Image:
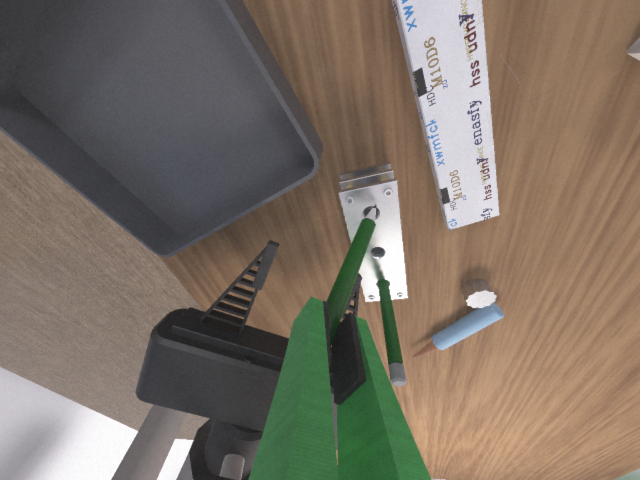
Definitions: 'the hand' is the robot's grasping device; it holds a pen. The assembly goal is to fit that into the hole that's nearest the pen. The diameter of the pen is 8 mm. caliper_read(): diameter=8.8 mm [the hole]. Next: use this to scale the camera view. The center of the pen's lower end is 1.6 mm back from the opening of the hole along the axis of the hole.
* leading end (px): (375, 205)
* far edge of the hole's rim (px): (372, 219)
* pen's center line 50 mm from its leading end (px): (347, 275)
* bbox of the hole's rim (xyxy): [363, 207, 378, 220]
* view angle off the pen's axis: 41 degrees
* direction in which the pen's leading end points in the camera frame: [0.39, -0.71, 0.58]
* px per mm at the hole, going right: 1.7
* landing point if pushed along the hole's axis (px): (375, 203)
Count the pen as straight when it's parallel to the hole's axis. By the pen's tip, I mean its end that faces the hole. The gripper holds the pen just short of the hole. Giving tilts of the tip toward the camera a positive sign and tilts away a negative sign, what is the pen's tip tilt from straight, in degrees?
+8°
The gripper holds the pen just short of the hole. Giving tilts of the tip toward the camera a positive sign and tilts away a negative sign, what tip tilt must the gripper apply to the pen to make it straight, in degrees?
-8°
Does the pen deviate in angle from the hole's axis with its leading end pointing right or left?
right
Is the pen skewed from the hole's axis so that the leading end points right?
yes
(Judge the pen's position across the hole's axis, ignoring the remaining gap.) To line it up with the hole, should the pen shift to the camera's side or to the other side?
the other side
